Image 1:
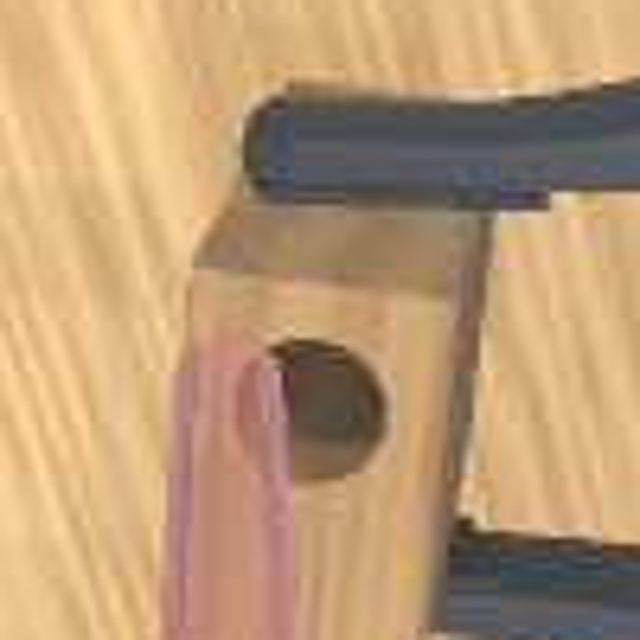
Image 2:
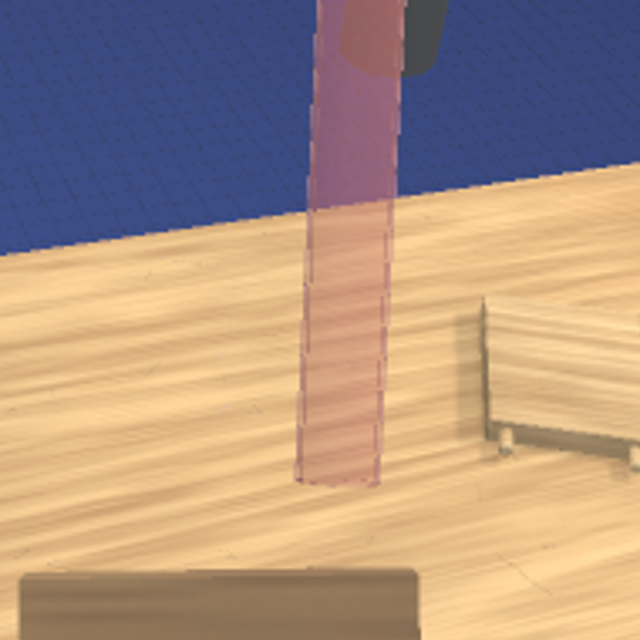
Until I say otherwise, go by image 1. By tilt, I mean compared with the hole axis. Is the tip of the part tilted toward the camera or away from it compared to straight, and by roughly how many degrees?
Away from the camera, 6°
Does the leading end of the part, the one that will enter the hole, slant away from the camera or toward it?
away
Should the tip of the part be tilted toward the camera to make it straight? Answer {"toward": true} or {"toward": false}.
{"toward": true}
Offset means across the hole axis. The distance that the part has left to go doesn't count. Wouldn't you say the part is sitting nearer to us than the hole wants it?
Yes
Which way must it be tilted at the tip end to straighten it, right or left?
right
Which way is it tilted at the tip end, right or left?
left
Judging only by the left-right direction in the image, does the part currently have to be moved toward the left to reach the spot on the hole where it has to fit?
No
